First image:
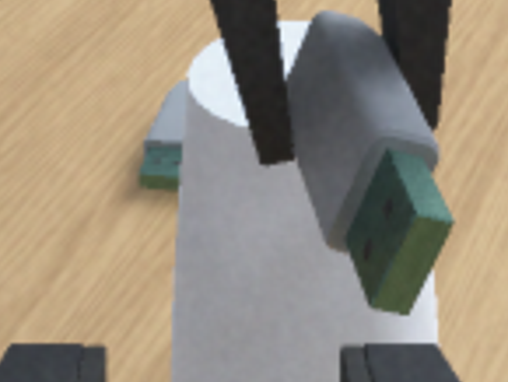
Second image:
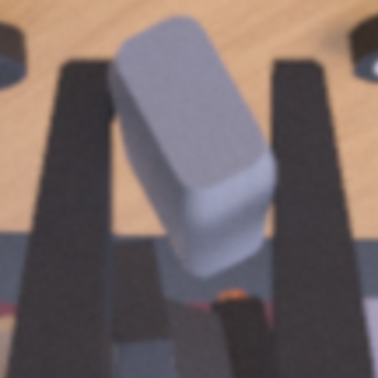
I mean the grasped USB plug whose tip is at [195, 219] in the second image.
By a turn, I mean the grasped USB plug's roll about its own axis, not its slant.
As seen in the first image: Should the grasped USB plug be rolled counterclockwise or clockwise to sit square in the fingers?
counterclockwise

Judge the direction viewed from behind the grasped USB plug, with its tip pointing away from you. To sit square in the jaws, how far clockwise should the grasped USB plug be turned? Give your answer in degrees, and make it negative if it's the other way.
28

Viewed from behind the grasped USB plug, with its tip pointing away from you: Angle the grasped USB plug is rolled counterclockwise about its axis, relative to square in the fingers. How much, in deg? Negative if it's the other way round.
28

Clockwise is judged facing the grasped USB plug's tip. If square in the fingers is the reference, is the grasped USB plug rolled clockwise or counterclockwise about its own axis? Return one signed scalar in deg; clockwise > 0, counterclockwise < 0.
28
